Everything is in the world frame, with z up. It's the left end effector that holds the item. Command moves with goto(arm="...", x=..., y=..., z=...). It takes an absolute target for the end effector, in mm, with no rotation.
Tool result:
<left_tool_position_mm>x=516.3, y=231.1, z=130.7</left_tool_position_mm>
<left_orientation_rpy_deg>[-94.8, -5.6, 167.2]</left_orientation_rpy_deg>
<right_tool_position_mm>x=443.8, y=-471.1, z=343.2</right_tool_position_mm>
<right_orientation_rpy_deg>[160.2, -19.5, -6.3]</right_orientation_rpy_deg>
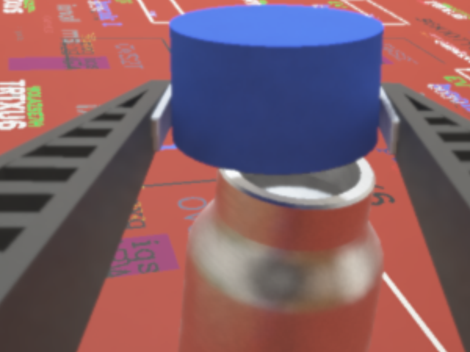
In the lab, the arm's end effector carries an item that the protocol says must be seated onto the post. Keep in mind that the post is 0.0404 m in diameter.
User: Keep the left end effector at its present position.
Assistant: goto(arm="left", x=516.3, y=231.1, z=130.7)
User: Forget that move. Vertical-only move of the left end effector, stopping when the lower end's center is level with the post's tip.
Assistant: goto(arm="left", x=516.3, y=231.1, z=114.3)
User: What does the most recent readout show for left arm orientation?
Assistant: [-94.8, -5.6, 167.2]
